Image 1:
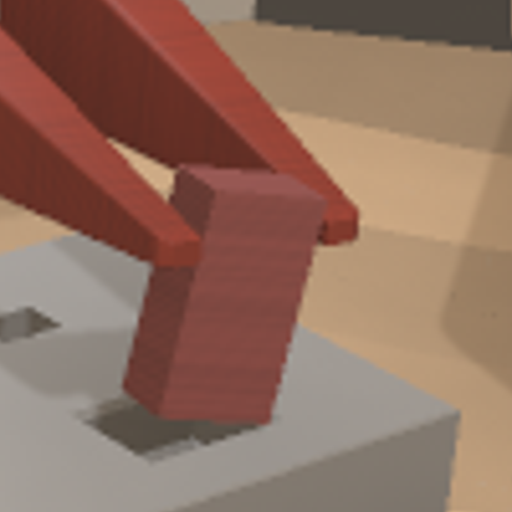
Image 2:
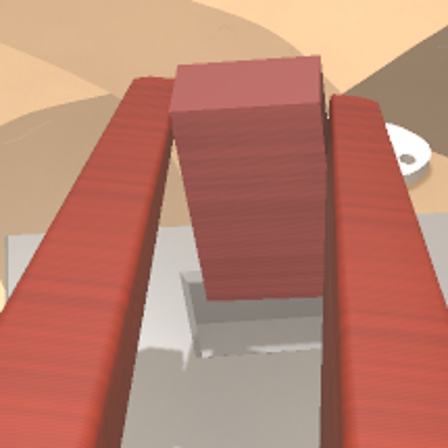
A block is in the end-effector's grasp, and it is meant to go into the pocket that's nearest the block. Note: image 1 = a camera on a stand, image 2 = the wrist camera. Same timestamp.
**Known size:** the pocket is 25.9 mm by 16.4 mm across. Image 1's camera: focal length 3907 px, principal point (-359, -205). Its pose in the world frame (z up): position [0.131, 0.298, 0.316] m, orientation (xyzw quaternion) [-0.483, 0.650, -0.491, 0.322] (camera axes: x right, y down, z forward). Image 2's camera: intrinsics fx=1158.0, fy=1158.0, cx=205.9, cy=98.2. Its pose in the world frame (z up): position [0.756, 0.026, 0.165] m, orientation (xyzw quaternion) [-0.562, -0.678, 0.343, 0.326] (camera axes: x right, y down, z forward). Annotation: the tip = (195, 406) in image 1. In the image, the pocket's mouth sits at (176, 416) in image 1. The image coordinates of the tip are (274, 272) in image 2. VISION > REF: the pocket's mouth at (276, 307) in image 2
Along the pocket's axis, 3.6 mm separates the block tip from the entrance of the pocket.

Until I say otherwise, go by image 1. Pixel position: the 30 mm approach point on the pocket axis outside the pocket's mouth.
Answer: (195, 242)
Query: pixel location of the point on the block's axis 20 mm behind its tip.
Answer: (225, 286)
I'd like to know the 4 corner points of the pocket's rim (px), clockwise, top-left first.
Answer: (80, 415), (198, 377), (271, 418), (152, 458)
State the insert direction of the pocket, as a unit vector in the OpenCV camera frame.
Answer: [-0.06, 0.95, 0.31]
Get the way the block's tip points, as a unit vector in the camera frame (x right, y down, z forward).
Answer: [-0.21, 0.96, 0.18]
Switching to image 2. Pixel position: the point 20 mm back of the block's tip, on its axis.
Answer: (260, 176)
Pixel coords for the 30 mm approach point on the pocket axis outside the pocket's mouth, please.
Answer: (295, 154)
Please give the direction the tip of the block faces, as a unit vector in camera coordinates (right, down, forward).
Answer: [0.14, 0.80, 0.58]
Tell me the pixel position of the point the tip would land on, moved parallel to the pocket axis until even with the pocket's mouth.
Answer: (272, 289)
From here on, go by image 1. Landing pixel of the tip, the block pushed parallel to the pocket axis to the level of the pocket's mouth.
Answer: (192, 427)
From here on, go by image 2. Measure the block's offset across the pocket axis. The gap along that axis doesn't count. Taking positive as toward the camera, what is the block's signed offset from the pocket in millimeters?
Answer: -3.9 mm
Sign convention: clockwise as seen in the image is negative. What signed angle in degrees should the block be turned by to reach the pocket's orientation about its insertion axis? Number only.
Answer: 14
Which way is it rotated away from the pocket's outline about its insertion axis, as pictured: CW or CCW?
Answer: CW
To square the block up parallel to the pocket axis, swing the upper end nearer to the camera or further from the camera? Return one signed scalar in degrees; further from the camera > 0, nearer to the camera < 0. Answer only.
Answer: 4
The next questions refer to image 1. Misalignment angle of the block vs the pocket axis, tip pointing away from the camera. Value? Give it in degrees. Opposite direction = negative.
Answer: -9
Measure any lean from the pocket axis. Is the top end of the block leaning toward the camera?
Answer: No
